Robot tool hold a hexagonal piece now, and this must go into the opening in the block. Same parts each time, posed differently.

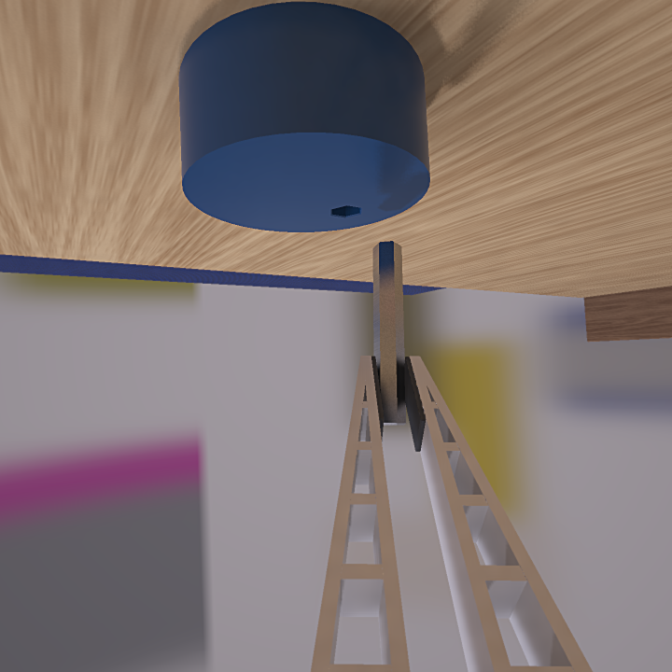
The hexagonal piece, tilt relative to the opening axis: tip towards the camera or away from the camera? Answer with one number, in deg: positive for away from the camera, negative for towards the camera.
10
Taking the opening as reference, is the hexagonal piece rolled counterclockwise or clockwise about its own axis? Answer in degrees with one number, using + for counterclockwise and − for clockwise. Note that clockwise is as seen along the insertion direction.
-18
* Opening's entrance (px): (346,212)

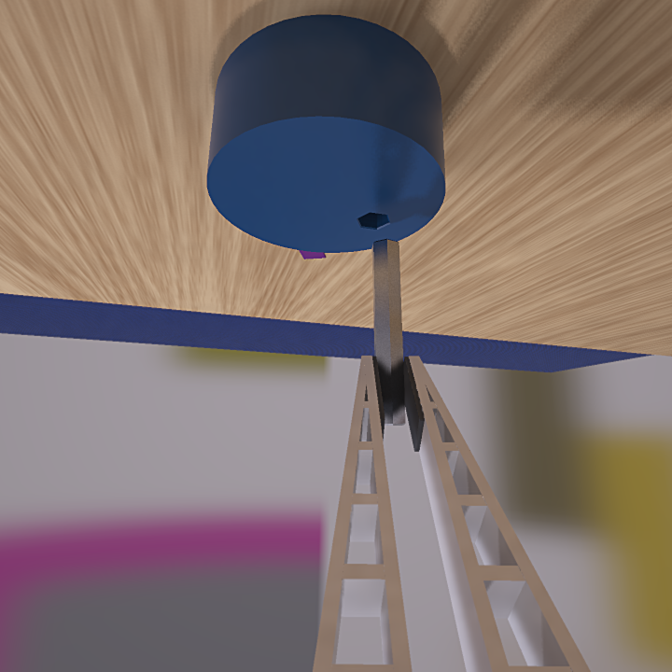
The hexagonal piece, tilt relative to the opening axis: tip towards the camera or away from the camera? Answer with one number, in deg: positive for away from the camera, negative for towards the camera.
-4
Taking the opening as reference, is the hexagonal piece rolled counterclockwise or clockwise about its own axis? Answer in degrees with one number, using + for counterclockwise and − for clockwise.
-17
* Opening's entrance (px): (373,221)

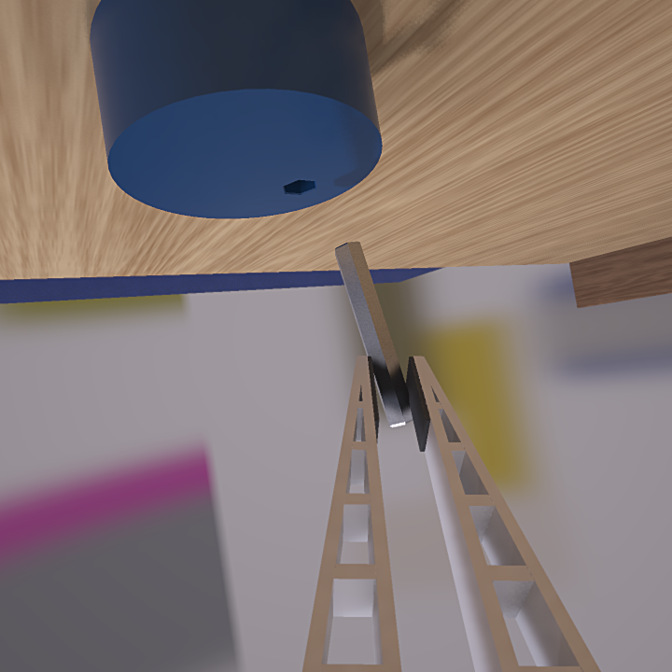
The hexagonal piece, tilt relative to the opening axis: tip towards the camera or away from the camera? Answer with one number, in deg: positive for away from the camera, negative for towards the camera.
4
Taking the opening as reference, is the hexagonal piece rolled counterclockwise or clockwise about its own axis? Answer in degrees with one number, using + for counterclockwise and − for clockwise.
0
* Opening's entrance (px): (300,187)

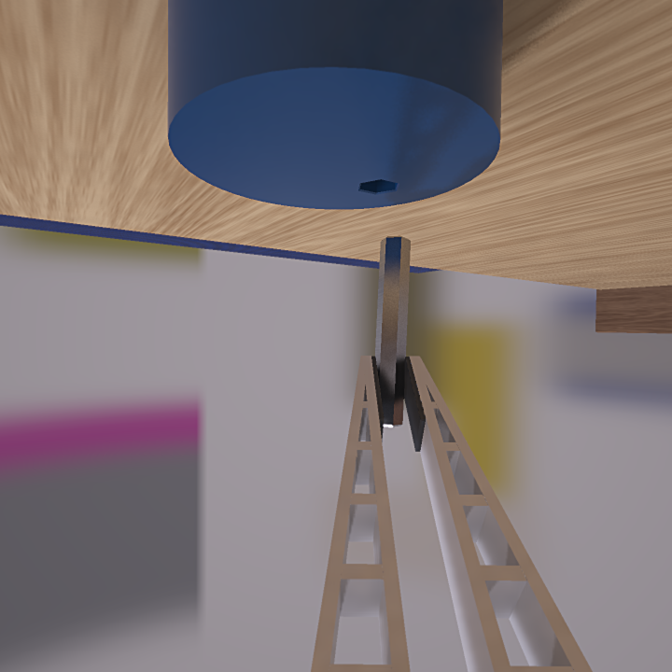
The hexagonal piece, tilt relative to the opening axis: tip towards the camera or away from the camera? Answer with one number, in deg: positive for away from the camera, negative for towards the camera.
5
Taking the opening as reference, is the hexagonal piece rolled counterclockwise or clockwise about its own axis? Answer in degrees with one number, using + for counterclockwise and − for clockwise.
-14
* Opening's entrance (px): (378,187)

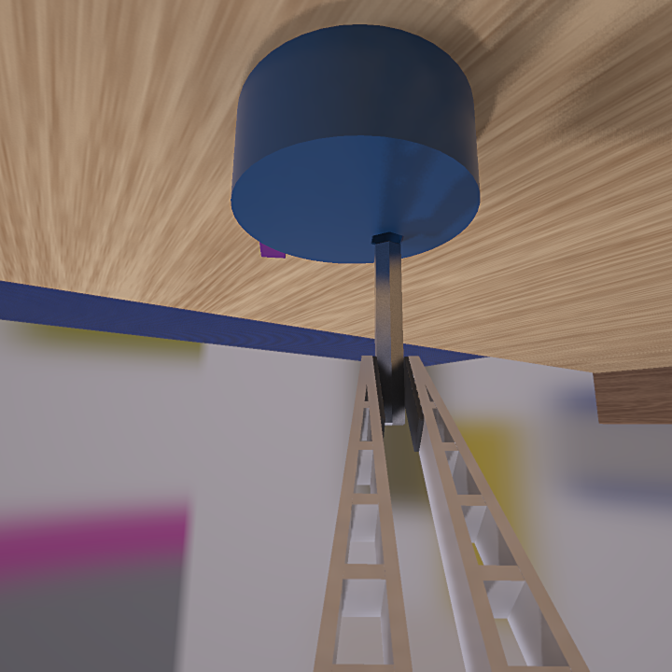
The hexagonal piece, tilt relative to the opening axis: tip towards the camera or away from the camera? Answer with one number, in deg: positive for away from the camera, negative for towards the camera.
0
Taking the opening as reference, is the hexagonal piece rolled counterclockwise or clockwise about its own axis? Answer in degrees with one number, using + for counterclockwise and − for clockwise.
0
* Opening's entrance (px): (387,240)

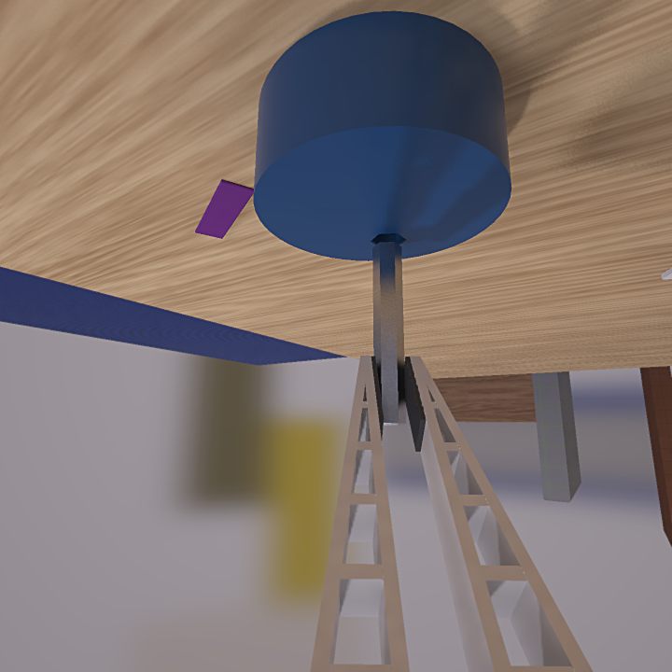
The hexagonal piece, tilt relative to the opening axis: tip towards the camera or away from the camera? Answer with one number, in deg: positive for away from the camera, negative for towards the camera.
0
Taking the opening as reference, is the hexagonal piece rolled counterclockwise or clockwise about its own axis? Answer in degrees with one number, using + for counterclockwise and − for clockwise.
0
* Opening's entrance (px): (388,240)

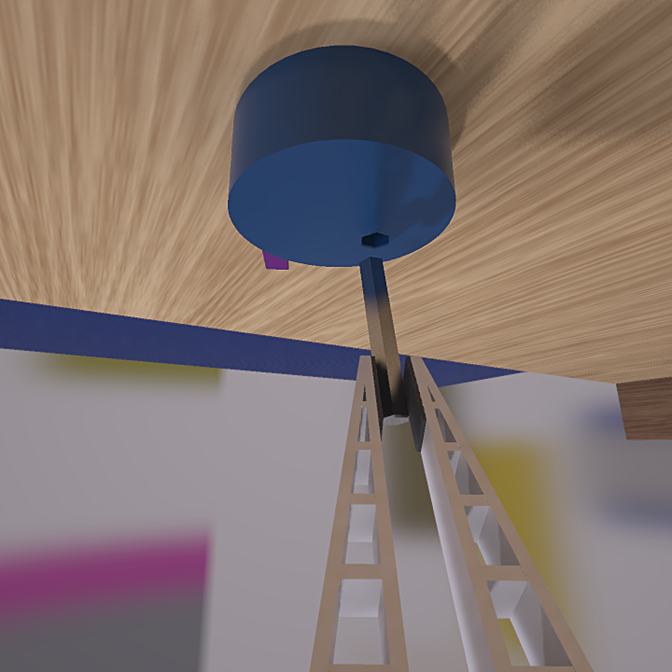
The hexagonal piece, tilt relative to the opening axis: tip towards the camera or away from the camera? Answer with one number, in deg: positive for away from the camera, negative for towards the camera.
12
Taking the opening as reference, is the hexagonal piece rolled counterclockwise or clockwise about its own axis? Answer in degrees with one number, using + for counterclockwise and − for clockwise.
8
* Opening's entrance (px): (375,241)

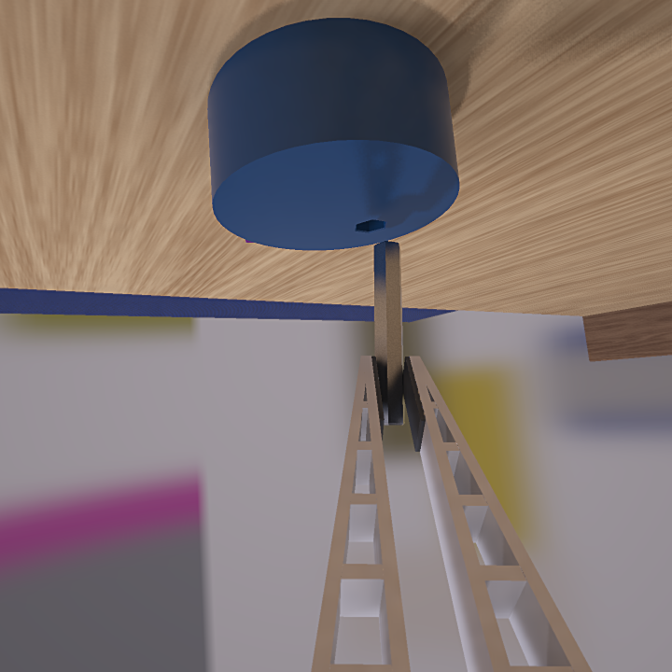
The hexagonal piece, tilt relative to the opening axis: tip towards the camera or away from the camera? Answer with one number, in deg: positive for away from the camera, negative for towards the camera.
6
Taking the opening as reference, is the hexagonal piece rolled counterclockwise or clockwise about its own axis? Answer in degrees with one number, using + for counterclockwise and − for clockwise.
15
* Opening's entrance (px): (370,226)
